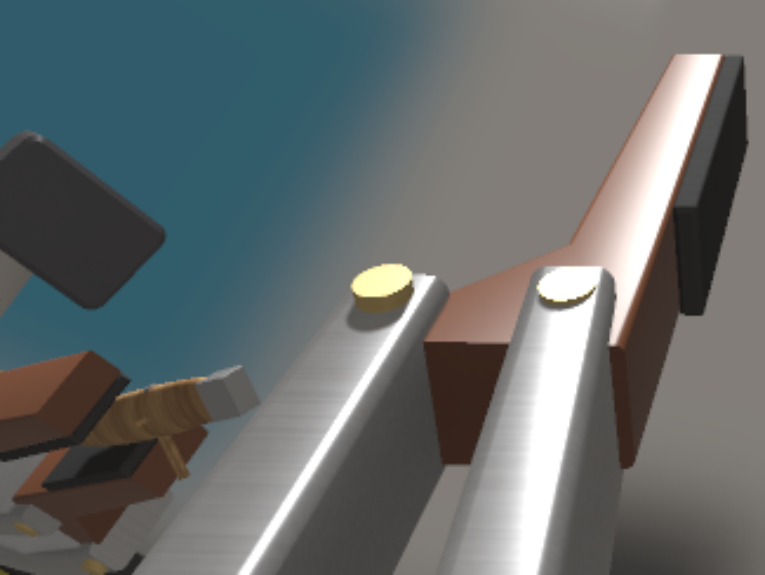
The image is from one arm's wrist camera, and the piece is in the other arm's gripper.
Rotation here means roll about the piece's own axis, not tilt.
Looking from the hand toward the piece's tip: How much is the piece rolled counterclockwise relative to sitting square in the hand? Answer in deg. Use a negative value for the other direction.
25.2
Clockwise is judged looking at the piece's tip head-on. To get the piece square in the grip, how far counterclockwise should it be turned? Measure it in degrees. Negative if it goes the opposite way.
25.2
